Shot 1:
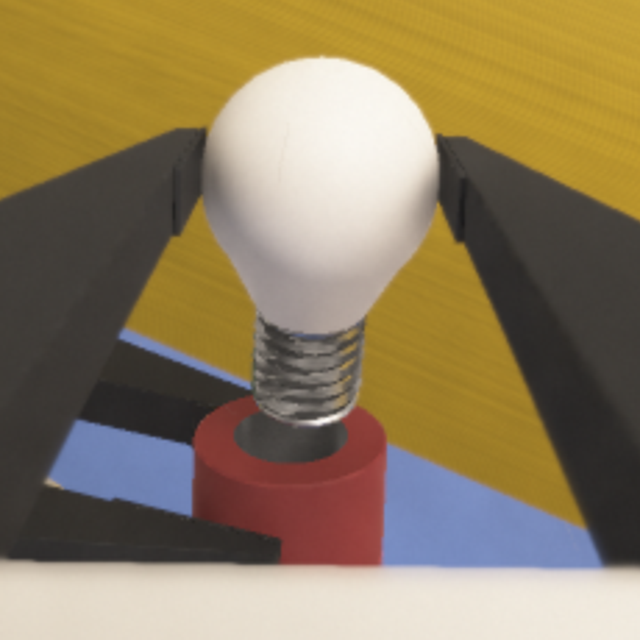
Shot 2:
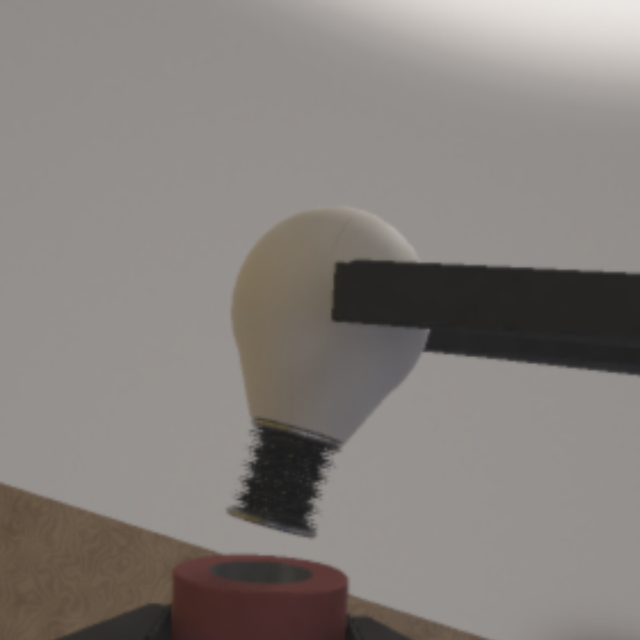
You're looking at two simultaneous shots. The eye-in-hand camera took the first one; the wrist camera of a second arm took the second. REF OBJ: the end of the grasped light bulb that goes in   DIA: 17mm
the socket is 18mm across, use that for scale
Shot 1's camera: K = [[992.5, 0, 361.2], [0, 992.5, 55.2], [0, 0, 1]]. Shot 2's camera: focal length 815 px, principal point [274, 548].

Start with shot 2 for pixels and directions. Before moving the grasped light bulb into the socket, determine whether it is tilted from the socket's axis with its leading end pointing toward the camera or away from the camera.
Toward
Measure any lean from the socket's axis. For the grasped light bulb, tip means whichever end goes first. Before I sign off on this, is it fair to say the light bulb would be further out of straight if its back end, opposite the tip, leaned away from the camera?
Yes
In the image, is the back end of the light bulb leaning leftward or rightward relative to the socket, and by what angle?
Rightward, 13°
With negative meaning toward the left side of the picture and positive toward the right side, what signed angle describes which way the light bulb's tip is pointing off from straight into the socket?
-13°
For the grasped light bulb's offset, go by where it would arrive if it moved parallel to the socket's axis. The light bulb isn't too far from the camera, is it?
Yes, it is.
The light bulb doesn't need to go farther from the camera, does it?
No, it doesn't.
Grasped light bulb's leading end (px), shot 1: [305, 392]
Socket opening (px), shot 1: [291, 433]
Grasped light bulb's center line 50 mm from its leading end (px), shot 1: [326, 93]
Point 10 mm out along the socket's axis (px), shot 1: [293, 372]
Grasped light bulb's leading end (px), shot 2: [270, 525]
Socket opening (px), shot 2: [261, 571]
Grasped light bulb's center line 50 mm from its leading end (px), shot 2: [351, 239]
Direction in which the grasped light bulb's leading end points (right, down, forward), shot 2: [-0.27, 0.96, 0.08]
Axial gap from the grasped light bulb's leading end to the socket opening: 8 mm
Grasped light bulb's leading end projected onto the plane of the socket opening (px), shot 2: [268, 569]
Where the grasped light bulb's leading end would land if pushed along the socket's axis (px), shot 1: [303, 439]
